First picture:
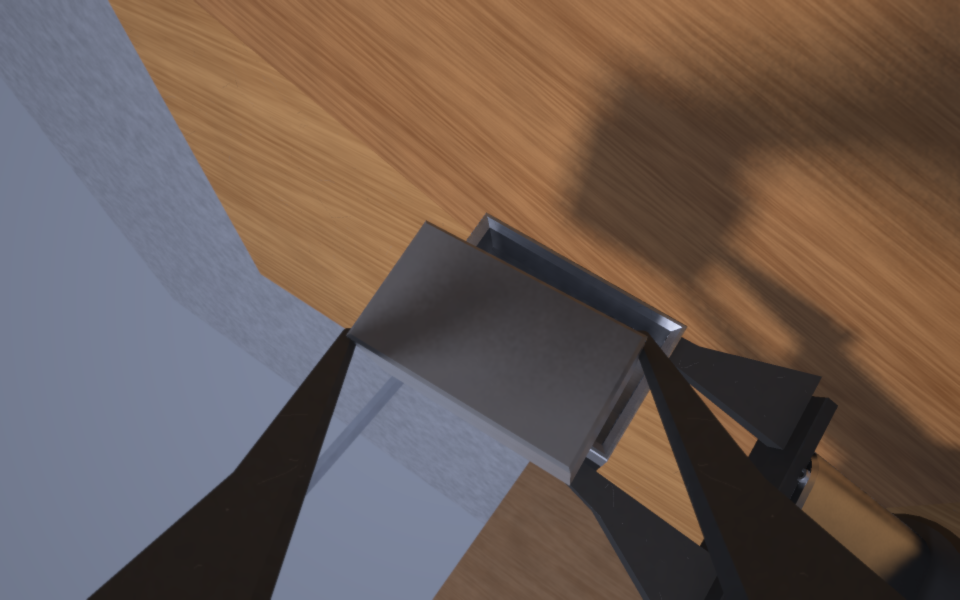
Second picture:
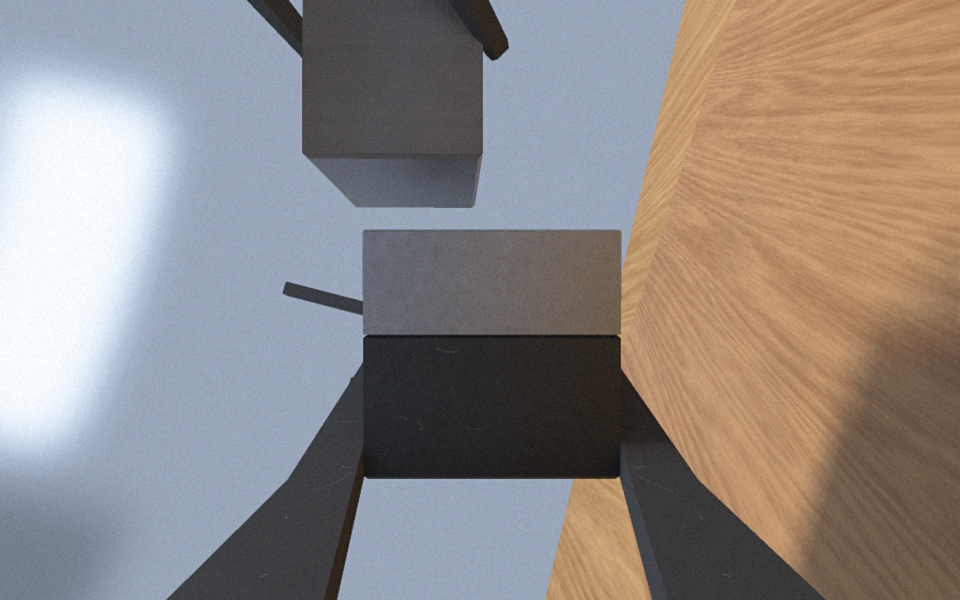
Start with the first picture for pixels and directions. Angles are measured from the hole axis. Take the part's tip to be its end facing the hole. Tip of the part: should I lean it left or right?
Left.
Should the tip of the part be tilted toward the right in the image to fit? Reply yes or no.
no
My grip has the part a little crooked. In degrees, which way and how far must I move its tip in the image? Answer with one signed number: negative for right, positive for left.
2°
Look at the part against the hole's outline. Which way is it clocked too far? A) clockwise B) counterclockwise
B
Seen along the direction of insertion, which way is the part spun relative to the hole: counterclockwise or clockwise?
It's spun counterclockwise.
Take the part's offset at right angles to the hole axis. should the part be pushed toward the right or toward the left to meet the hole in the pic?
toward the right
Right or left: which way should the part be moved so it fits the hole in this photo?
right
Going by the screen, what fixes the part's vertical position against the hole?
Bring it higher
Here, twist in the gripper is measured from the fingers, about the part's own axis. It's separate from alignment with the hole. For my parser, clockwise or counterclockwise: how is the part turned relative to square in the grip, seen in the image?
clockwise
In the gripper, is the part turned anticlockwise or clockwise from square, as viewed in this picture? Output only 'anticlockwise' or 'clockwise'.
clockwise
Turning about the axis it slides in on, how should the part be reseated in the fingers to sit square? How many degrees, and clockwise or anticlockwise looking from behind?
31 degrees anticlockwise
